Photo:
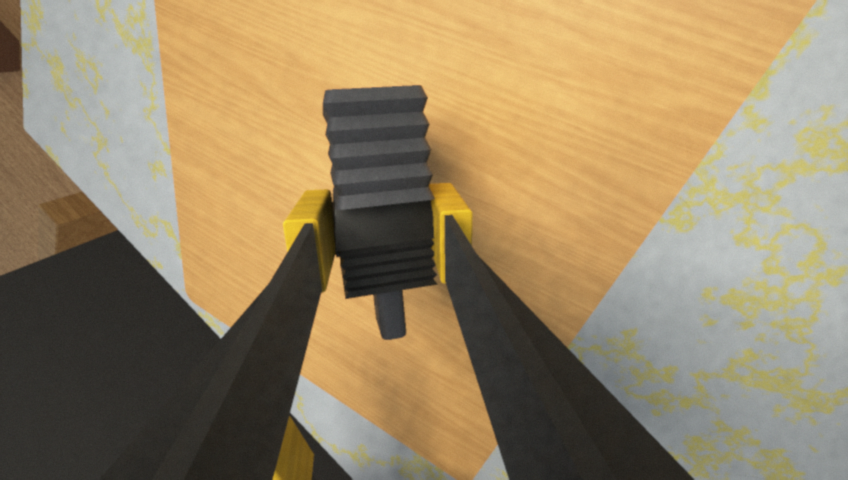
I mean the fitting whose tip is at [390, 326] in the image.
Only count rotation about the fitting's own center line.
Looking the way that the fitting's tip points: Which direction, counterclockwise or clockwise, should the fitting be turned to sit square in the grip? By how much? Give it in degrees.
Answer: 8° clockwise
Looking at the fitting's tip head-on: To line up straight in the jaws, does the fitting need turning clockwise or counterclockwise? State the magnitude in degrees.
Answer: 8° counterclockwise
